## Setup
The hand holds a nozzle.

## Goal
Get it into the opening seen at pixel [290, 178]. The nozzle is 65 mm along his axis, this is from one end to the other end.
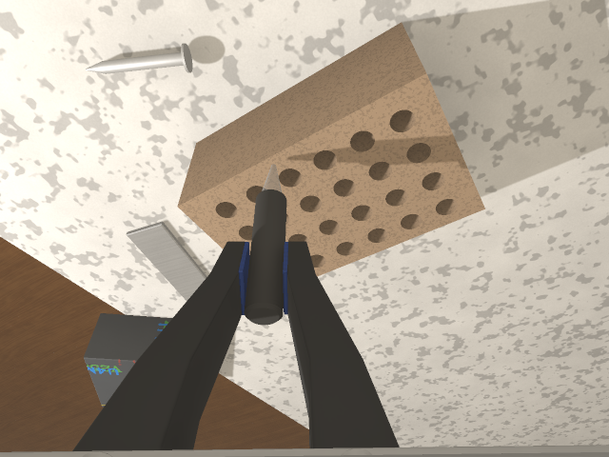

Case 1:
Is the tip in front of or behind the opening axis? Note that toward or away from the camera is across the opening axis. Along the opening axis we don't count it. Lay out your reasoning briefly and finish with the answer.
Tip at (273, 165), opening at (290, 178)
Gap along the axis ≈ 3.9 mm
Pushed straight in, it lands at (274, 159)
Its miss has a component of 17.7 px toward the viewer
Scale that way ≈ 2.13 px/mm
Offset = 17.7 / 2.13 = 8.3 mm
Final answer: In front
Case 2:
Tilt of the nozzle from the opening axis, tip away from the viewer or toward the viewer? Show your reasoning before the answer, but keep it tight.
If it were straight, the nozzle would be seen about 36° from end-on
It's seen about 38° from end-on
Its back end leans 38 - 36 = 2° away from the viewer, so its tip points toward the viewer
Final answer: Toward
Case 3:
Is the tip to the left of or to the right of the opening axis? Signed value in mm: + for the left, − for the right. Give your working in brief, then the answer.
Tip at (273, 165), opening at (290, 178)
Gap along the axis ≈ 3.9 mm
Pushed straight in, it lands at (274, 159)
Its miss has a component of 16.8 px to the left
Scale that way ≈ 2.62 px/mm
Offset = 16.8 / 2.62 = 6.4 mm
Final answer: +6.4
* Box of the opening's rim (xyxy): [278, 168, 301, 187]
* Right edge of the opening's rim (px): (301, 178)
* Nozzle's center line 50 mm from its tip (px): (266, 273)
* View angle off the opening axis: 37°
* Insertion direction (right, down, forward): [-0.01, -0.69, 0.73]
